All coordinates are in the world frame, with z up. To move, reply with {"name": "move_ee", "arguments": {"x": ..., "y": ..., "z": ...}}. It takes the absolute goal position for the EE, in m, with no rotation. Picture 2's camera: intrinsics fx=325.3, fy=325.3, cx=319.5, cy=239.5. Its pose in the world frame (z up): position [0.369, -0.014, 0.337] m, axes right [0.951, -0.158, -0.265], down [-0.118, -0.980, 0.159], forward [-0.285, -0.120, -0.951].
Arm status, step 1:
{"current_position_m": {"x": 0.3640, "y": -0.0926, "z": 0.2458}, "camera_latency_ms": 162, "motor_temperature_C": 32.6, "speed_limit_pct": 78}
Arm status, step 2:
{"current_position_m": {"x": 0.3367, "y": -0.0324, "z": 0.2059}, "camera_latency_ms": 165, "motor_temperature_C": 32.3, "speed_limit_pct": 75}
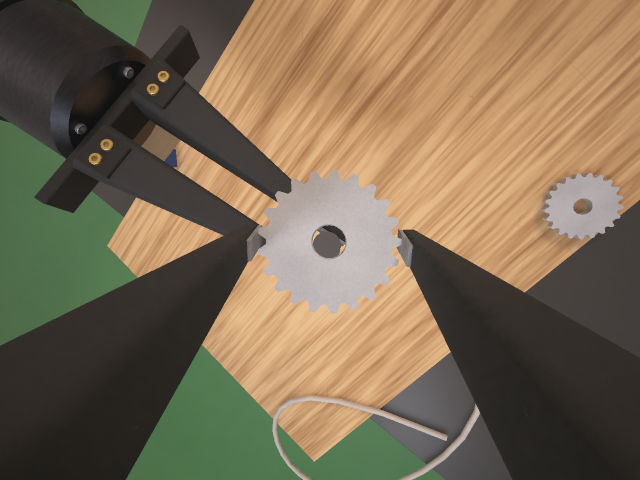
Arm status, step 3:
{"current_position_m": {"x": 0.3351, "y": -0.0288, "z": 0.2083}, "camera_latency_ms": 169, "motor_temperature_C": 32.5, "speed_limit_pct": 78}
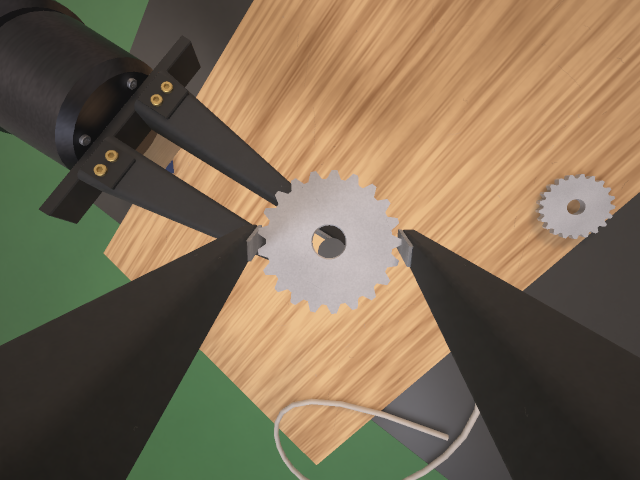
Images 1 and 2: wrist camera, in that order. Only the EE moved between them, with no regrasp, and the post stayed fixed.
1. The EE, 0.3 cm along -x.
{"name": "move_ee", "arguments": {"x": 0.3321, "y": -0.0288, "z": 0.2083}}

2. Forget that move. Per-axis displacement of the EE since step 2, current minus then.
{"x": -0.0016, "y": 0.0036, "z": 0.0024}

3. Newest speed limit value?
78%
